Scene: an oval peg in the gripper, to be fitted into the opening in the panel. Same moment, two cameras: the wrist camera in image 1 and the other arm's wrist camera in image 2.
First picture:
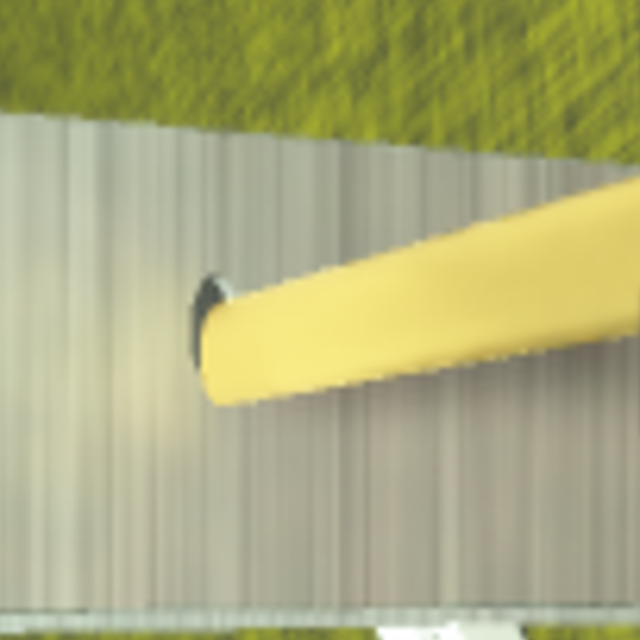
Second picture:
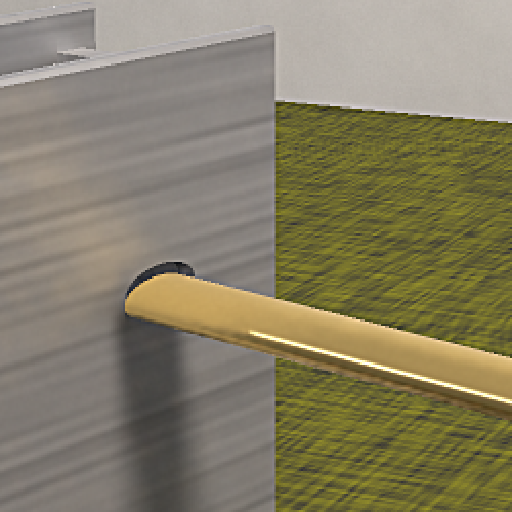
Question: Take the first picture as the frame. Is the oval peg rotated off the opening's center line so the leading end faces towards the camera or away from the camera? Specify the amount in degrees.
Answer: 1 degree towards
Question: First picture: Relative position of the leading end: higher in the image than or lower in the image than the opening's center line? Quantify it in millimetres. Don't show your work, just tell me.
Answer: 1.6 mm lower
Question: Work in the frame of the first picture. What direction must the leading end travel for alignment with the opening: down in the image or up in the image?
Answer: up
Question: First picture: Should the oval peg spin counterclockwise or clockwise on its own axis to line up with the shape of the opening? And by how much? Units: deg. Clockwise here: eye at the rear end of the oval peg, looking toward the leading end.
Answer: 0 degrees
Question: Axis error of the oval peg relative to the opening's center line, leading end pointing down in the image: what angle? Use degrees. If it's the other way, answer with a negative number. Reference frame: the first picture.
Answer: 0
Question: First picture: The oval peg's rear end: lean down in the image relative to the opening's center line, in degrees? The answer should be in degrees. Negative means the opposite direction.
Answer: 0
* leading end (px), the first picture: [221, 354]
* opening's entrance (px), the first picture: [215, 331]
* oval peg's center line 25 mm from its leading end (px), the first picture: [378, 317]
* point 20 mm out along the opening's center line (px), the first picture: [327, 298]
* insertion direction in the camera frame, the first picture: [-0.38, 0.00, 0.93]
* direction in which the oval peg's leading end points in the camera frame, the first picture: [-0.40, 0.00, 0.92]
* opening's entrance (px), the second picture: [160, 287]
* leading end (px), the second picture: [157, 296]
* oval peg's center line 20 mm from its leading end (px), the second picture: [377, 354]
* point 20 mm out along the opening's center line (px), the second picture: [378, 338]
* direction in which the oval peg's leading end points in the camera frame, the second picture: [-0.77, -0.14, 0.62]
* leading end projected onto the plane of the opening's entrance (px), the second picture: [145, 293]
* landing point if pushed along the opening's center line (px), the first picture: [215, 356]
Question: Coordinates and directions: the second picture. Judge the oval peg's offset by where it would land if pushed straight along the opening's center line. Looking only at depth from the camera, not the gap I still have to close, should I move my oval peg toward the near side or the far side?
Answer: Toward the far side.
